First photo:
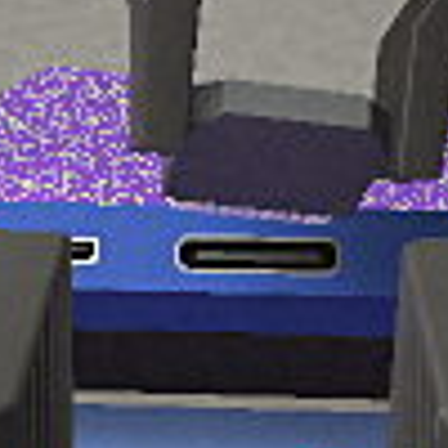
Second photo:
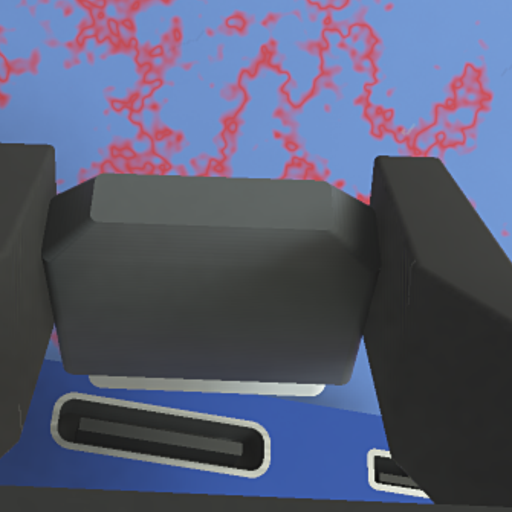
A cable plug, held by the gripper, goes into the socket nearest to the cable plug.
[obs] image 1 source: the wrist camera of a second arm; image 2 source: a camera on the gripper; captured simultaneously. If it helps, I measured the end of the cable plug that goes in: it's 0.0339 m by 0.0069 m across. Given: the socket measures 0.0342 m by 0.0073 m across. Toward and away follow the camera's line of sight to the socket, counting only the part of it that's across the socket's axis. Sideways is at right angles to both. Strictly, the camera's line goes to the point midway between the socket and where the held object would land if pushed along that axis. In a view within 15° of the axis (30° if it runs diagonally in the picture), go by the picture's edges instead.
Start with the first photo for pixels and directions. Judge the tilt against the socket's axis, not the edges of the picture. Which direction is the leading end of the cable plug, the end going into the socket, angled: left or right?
left

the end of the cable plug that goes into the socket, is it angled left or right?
left

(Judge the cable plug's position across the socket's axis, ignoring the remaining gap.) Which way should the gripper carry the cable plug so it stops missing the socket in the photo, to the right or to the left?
It should carry it to the right.

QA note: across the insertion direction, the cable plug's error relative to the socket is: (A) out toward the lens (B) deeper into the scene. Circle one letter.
A

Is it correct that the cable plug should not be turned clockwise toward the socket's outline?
No

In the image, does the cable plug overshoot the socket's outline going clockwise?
No.

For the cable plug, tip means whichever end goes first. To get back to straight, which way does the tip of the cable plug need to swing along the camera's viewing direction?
Toward the camera
